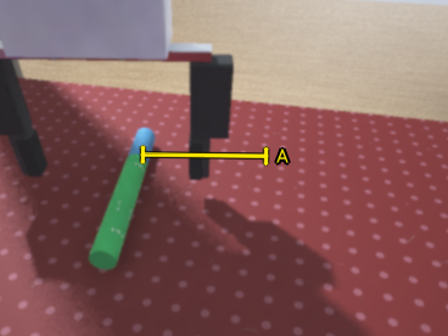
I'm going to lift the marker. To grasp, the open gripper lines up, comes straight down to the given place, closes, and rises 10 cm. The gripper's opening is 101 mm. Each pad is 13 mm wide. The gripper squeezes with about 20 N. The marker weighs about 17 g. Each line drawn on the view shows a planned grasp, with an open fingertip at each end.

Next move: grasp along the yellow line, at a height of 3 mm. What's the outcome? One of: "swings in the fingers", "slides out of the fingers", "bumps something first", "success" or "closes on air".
bumps something first
